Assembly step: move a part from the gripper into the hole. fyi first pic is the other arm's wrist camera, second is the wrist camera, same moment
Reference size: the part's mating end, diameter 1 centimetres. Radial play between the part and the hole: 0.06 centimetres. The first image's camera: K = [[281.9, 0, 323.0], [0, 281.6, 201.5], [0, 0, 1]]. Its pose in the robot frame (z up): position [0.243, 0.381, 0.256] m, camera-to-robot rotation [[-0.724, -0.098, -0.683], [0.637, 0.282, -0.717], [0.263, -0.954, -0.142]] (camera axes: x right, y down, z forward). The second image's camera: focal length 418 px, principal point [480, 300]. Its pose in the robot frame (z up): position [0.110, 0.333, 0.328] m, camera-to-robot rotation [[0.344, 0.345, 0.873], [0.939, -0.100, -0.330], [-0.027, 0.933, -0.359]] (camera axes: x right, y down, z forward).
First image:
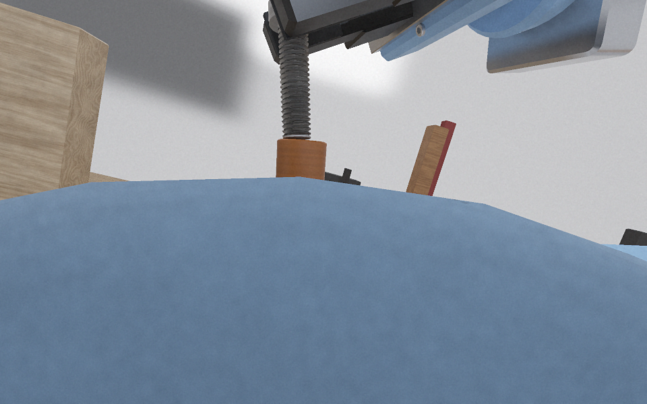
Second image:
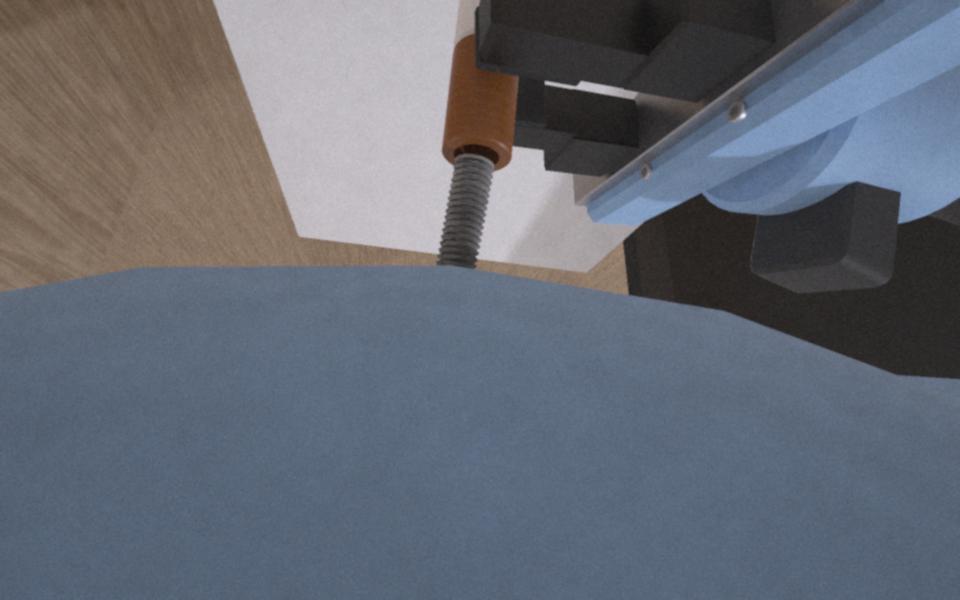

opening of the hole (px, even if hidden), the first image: [302, 141]
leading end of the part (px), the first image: [296, 138]
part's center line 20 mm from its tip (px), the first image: [294, 77]
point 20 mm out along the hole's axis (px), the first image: [305, 79]
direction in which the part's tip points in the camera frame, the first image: [0.03, 0.99, 0.10]
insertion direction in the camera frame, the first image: [-0.07, 0.99, 0.15]
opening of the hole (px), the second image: [476, 156]
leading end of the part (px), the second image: [474, 162]
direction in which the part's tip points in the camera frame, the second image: [0.17, -0.98, 0.11]
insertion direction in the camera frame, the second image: [0.09, -0.98, 0.17]
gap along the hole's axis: 0.6 mm
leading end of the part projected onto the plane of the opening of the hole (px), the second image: [475, 160]
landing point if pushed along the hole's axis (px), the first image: [296, 140]
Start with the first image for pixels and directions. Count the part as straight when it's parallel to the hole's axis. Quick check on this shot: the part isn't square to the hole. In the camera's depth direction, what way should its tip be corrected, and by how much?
Away from the camera, 3°
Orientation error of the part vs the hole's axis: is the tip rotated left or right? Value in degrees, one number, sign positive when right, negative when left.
5
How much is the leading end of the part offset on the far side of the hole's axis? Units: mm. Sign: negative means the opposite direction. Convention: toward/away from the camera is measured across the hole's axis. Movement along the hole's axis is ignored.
-0.2
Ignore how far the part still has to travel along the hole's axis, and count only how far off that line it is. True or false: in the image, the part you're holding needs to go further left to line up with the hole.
False
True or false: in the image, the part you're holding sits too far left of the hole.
True
